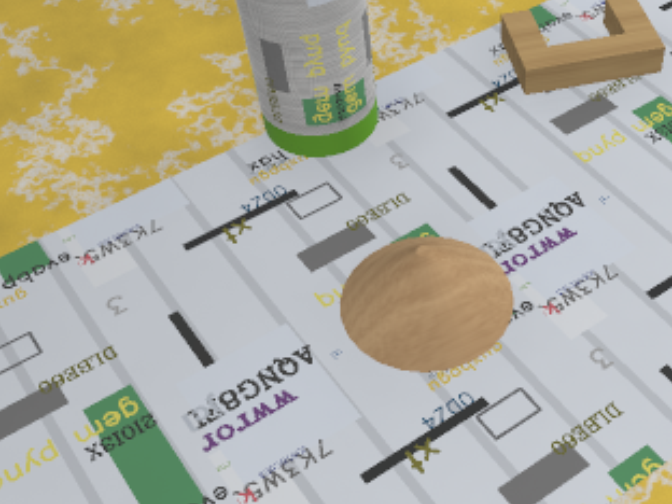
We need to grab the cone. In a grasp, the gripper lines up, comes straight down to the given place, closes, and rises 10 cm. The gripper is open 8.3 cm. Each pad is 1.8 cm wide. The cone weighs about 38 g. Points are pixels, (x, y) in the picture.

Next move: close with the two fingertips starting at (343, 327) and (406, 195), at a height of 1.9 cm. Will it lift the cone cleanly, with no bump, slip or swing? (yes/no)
no
